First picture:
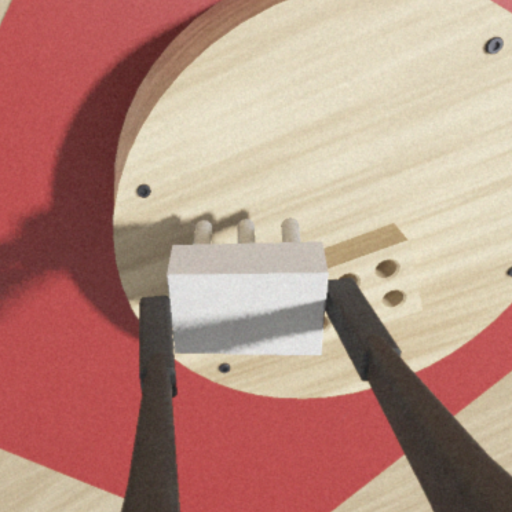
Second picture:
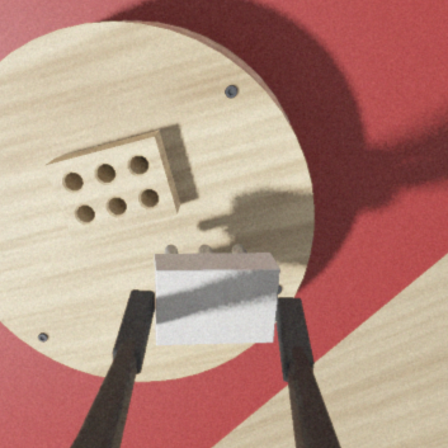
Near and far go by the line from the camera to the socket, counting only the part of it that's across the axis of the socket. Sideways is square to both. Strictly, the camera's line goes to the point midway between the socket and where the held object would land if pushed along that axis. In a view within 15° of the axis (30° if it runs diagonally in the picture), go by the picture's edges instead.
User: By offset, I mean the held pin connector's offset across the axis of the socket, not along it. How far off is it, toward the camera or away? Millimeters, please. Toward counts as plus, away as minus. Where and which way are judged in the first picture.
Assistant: +36.3 mm
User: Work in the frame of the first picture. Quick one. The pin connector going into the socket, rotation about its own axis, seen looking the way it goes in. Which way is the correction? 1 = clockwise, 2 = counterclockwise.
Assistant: 2
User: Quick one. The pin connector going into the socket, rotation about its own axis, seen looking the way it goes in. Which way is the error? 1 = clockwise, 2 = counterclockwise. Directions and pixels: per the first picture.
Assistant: 1
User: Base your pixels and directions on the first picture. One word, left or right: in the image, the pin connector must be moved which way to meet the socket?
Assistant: right
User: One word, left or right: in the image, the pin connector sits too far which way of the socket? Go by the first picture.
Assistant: left
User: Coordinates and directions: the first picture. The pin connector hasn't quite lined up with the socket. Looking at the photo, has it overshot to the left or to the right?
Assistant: It has overshot to the left.
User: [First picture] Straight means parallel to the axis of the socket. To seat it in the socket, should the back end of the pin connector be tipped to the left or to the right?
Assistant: right
